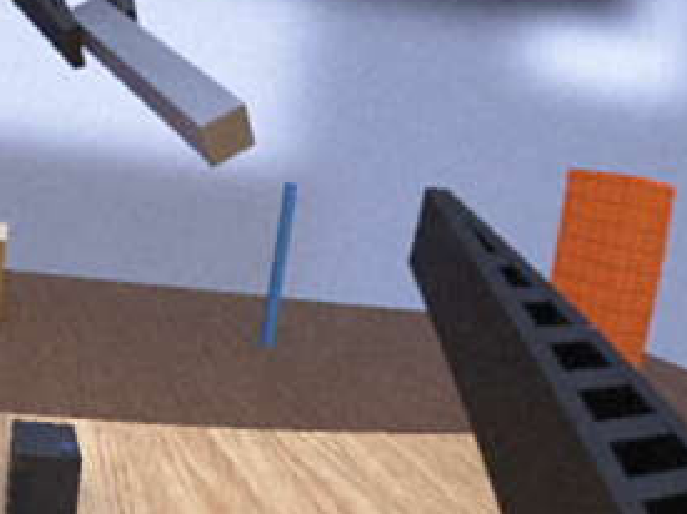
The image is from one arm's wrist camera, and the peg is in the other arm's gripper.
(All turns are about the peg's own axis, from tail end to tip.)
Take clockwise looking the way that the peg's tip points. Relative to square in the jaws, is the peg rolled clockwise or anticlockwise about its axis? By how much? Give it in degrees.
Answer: 6° clockwise
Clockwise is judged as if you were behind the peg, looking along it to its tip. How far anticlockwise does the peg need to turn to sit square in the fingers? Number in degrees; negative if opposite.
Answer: 6
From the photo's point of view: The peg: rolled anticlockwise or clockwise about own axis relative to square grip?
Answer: Anticlockwise
